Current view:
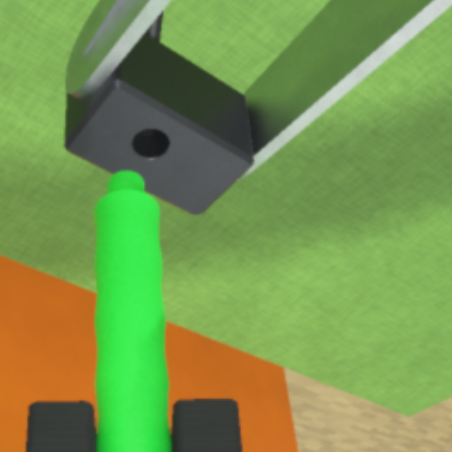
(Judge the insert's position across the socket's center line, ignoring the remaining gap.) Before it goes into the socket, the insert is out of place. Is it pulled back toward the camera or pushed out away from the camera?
Pulled back
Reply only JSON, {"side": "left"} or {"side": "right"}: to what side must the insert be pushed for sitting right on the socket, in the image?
{"side": "right"}
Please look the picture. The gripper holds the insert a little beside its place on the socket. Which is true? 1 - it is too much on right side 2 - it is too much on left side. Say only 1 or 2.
2
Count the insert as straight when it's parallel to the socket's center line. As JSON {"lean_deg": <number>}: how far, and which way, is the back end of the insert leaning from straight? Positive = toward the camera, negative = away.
{"lean_deg": -4}
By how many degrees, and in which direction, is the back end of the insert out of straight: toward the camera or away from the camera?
4°, away from the camera
